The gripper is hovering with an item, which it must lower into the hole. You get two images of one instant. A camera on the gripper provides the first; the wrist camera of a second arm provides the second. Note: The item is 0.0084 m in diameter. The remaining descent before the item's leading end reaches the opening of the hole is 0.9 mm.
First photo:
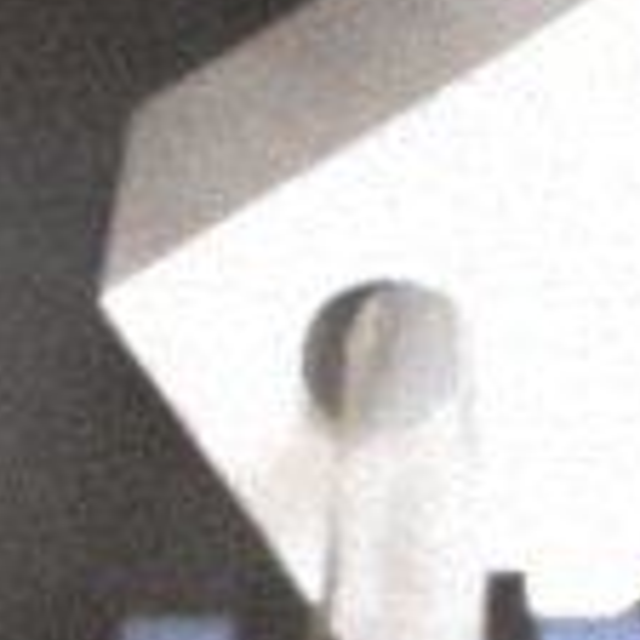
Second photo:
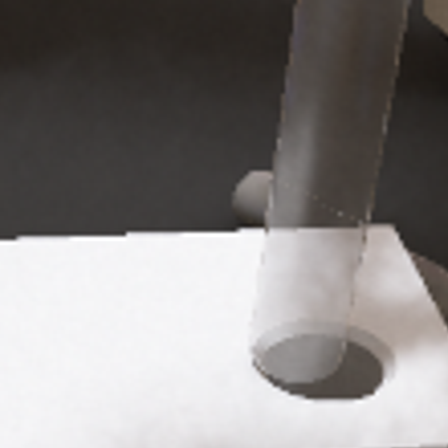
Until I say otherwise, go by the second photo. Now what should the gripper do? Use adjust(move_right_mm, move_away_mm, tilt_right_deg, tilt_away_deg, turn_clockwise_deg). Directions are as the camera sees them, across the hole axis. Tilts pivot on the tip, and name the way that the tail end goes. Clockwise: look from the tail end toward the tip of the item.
adjust(2.6, 1.2, -3, 4, 0)
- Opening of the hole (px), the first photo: (381, 363)
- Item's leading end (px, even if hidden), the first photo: (416, 340)
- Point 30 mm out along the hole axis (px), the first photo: (401, 582)
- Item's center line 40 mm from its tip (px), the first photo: (400, 607)
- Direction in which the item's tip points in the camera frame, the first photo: [0.06, -0.24, 0.97]
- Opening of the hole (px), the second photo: (324, 359)
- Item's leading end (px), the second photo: (294, 355)
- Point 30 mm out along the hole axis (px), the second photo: (359, 45)
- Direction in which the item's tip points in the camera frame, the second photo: [-0.08, 0.80, 0.59]
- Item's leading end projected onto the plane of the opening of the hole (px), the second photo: (294, 363)
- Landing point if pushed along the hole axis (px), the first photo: (416, 335)
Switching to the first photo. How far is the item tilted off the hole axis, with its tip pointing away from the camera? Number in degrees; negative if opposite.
4
